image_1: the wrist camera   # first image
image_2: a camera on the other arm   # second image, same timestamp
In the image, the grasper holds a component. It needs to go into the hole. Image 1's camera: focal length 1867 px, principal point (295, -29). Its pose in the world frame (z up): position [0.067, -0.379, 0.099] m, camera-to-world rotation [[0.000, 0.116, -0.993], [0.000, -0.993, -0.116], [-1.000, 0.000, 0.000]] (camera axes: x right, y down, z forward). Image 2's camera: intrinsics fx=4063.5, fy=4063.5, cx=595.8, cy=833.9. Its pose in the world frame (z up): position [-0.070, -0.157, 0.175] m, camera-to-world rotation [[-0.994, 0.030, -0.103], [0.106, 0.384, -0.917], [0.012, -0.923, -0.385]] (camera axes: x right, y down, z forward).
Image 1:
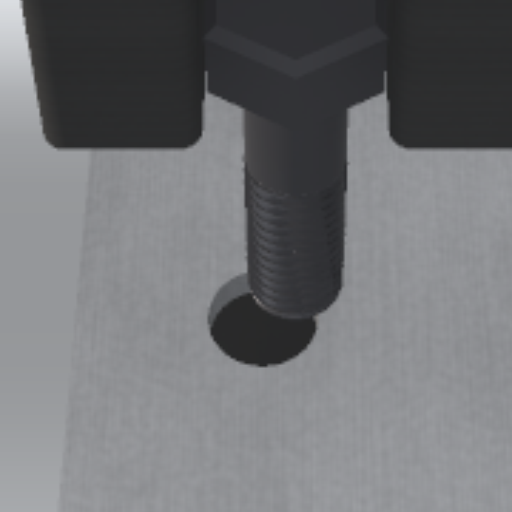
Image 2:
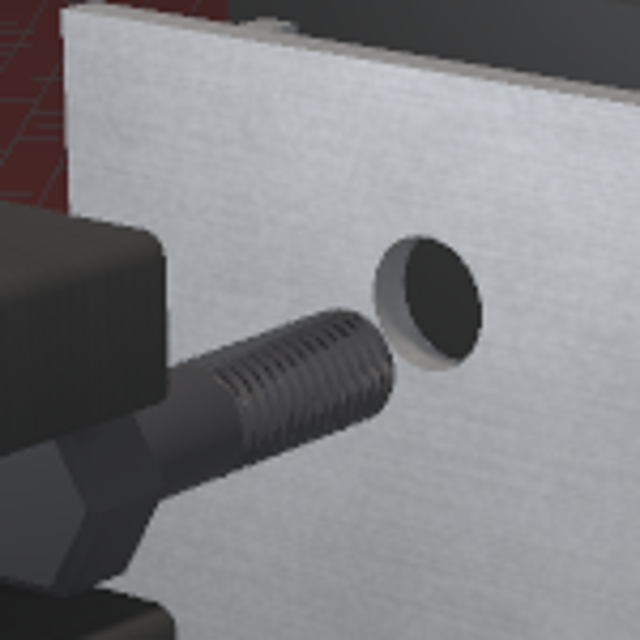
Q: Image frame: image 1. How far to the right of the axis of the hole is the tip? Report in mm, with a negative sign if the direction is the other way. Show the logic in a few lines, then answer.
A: Tip at (295, 281), hole at (263, 317)
Gap along the axis ≈ 7.2 mm
Pushed straight in, it lands at (295, 326)
Its miss has a component of 32.1 px to the right
Scale that way ≈ 11.72 px/mm
Offset = 32.1 / 11.72 = 2.7 mm
Answer: 2.7
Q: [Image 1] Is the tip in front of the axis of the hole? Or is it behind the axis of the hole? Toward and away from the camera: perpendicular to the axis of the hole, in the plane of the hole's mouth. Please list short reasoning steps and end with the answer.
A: Image 1: tip at (295, 281), hole at (263, 317)
Image 2: tip at (350, 363), hole at (427, 304)
Let g be the gap along the axis, d the offset away from image 1's camera, and s the offset to the right in image 1
s ≈ 2.7 mm
In image 1 it looks 2.8 mm out along the axis: 0.51 g + 0.86 d - 0.01 s = 2.8
In image 2 it looks 6.2 mm out along the axis: 0.65 g - 0.7 d + 0.29 s = 6.2
Solving: g = 7.2 mm, d = -1.0 mm
Answer: in front
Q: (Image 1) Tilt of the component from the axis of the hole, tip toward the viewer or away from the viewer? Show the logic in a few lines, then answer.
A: Tip at (295, 281)
30 mm back along its center line: (295, 38)
If it were straight, that would be at (295, 52)
The difference has a component of 13.5 px away from the viewer
At about 11.02 px/mm, that's 13.5 / 11.02 = 1.2 mm
Its rear end leans asin(1.2 / 30) = 2° that way, so its tip points toward the viewer
Answer: toward
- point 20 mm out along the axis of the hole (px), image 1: (259, 182)
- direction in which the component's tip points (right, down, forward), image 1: [0.00, 0.69, 0.72]
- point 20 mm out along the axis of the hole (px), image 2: (236, 368)
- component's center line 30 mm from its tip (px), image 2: (60, 473)
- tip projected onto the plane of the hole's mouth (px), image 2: (416, 340)
